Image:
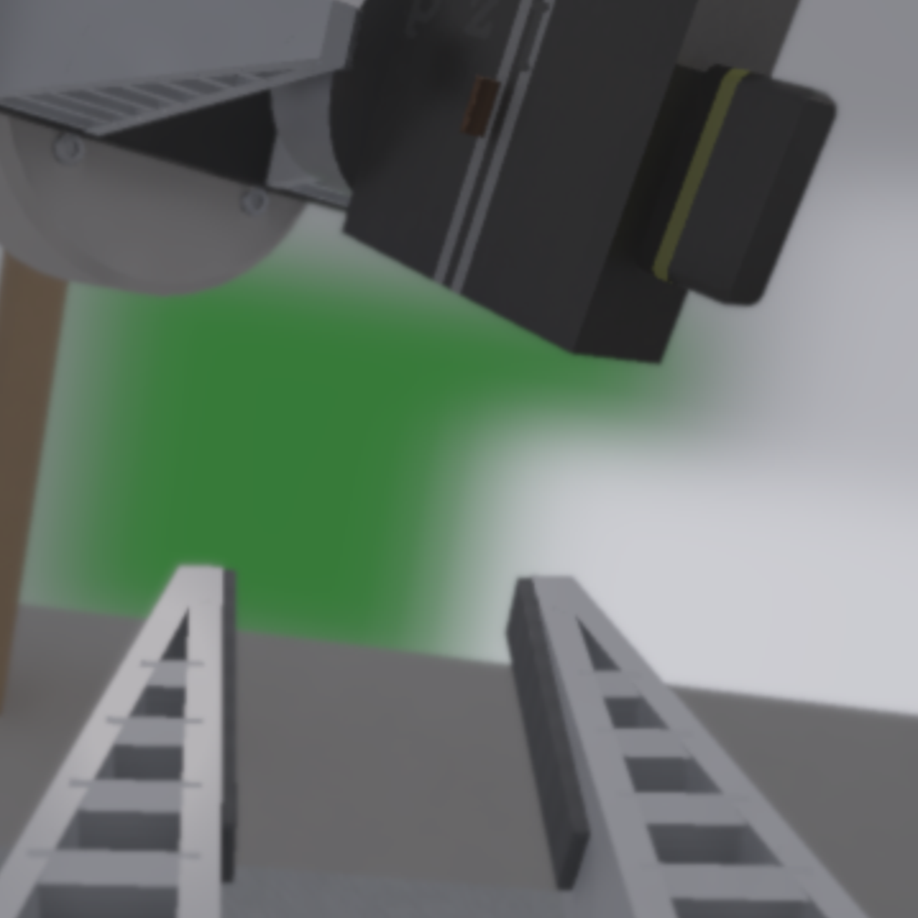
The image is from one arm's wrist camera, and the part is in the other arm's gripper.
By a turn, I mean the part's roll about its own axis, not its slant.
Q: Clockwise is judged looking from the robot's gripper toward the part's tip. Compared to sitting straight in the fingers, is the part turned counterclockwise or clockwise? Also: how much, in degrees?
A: Clockwise, 5 deg

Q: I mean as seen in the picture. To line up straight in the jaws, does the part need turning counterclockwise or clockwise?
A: Clockwise

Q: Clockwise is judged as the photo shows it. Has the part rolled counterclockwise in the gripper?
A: Yes

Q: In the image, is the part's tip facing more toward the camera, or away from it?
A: Toward

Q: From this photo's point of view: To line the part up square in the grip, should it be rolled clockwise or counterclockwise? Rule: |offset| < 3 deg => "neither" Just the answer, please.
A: Clockwise
